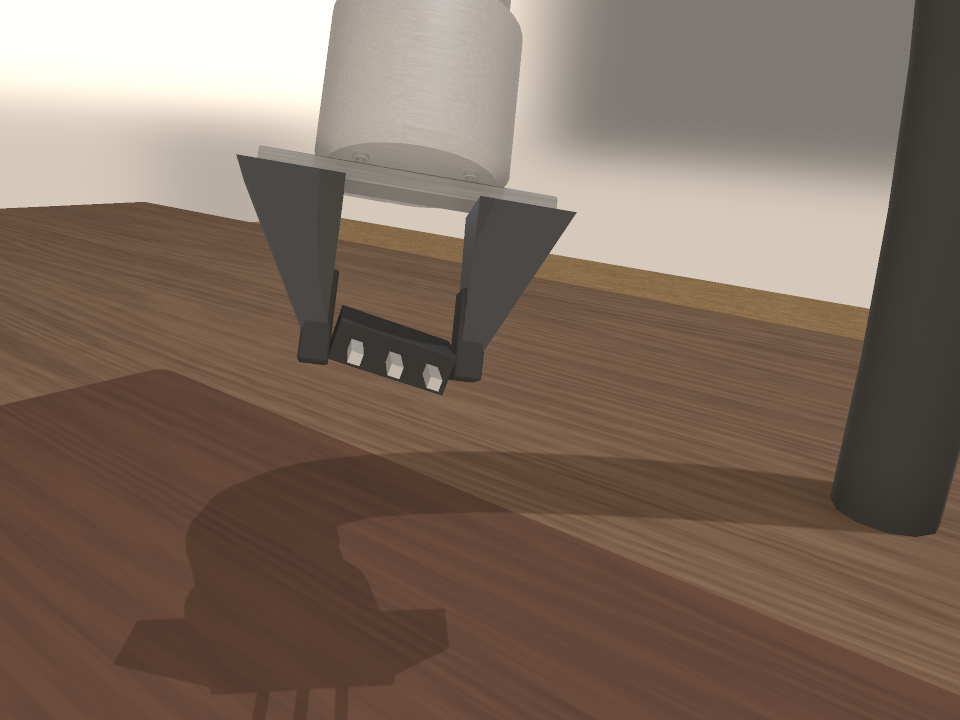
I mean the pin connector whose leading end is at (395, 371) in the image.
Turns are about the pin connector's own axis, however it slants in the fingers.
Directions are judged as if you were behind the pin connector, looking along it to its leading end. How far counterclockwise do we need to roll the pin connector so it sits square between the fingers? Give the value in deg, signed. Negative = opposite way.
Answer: -12
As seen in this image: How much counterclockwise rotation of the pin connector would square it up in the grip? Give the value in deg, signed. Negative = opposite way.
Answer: 12
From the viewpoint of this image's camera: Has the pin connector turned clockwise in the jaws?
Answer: Yes
